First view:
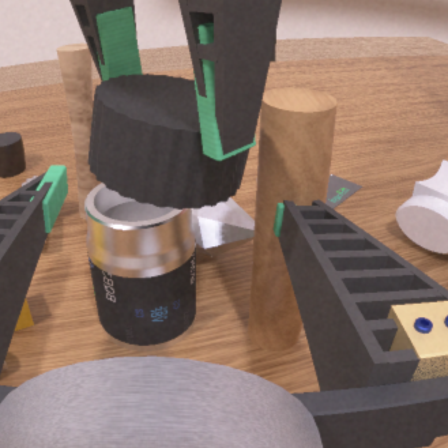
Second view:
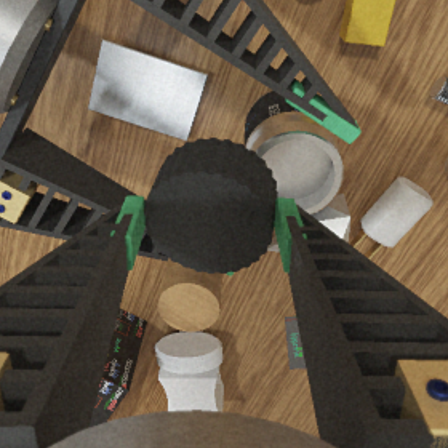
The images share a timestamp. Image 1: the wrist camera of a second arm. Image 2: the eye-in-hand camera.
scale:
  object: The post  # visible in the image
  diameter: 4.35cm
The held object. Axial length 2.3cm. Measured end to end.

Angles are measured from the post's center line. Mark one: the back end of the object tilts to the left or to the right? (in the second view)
left
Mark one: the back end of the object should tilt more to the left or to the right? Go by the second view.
right
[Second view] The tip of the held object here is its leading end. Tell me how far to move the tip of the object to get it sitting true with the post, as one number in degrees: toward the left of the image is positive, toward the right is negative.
7°
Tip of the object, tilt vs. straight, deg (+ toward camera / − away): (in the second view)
9°
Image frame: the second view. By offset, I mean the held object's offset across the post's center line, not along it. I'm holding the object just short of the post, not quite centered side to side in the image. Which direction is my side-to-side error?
Leftward.
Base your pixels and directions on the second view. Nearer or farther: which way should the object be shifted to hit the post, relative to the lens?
Farther
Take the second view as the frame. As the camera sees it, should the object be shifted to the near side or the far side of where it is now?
the far side
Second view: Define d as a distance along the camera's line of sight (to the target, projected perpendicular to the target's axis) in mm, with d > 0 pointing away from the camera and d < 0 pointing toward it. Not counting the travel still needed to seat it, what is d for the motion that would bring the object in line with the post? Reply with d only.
9.2
